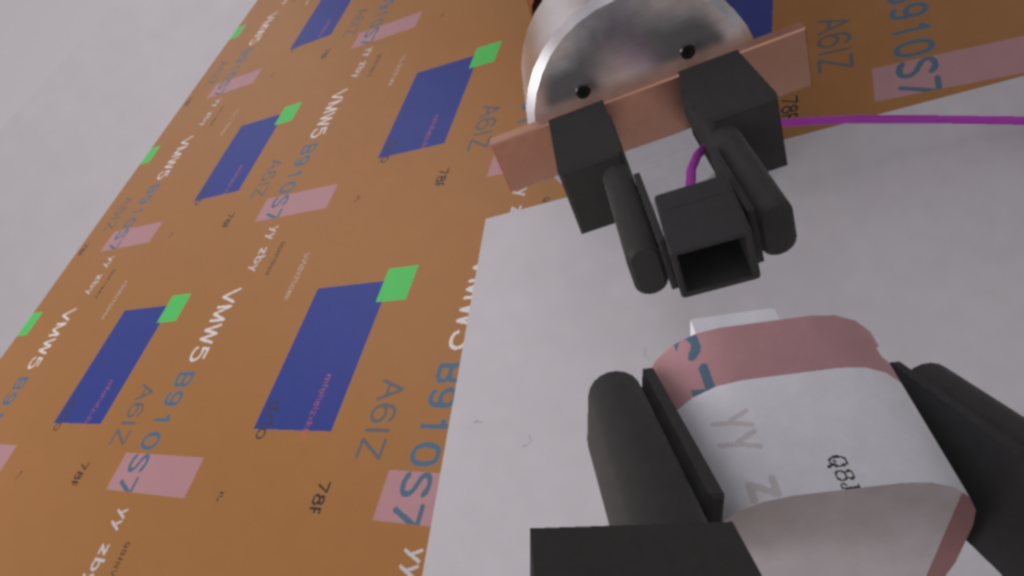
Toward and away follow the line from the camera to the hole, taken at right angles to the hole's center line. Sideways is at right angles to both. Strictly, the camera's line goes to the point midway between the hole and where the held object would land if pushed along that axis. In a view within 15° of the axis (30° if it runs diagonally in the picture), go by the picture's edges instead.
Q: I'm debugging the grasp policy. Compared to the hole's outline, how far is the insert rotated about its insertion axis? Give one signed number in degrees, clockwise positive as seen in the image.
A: 13°

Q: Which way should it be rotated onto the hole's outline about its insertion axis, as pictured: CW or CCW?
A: CCW

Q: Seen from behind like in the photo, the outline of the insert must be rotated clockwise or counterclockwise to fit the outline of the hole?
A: counterclockwise

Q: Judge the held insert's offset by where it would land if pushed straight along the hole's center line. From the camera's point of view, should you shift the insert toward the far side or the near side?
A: The far side

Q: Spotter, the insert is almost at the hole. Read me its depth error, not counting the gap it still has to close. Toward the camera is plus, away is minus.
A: +9.0 mm

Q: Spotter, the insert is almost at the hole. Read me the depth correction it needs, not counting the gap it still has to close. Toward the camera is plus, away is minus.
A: -9.0 mm

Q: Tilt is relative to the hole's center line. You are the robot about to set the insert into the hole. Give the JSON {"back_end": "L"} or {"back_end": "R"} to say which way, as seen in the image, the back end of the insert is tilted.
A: {"back_end": "R"}

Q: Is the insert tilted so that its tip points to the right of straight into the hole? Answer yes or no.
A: no

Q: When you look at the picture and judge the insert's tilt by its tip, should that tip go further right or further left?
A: The tip should go further right.

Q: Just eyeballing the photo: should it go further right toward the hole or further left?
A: It should go further right.

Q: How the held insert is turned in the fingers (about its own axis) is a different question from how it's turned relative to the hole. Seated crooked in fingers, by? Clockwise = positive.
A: -8°

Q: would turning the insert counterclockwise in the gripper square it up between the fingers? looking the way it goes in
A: no
